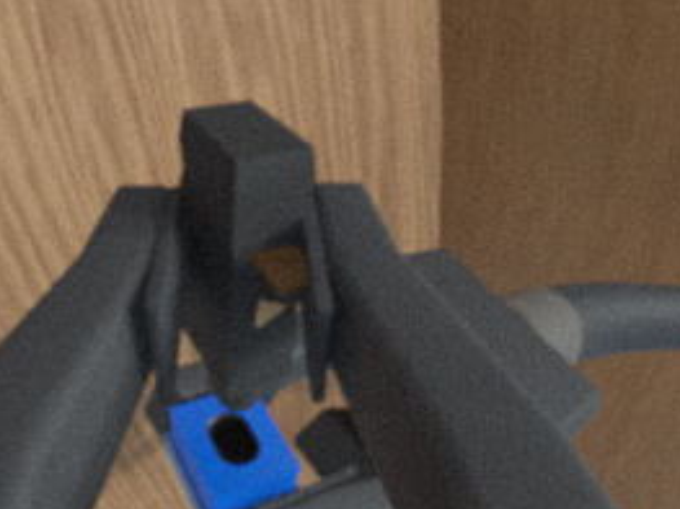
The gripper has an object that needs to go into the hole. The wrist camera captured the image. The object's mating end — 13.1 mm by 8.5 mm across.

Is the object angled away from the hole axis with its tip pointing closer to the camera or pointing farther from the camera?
Closer

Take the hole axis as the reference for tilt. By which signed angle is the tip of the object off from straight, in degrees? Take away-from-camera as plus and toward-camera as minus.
-9.9°

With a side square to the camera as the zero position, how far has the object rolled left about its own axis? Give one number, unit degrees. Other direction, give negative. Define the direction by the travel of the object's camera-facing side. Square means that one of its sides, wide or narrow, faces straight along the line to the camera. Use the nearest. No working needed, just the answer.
-28.0

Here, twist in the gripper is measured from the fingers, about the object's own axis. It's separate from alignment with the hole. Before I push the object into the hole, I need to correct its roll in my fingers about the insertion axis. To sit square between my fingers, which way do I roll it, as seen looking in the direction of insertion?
Clockwise

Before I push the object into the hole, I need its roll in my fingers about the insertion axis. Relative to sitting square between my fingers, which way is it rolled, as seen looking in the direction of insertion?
Counterclockwise

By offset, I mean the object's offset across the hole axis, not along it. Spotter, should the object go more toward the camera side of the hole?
Yes

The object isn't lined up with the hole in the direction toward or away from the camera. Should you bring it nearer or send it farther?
Nearer

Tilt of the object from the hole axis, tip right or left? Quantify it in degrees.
Right, 1.8°

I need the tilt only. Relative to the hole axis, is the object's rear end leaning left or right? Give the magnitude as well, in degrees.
Left, 1.8°
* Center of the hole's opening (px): (233, 438)
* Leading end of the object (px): (232, 390)
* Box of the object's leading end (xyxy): [208, 369, 257, 411]
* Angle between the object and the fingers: 89.4°
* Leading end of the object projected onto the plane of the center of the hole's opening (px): (229, 432)
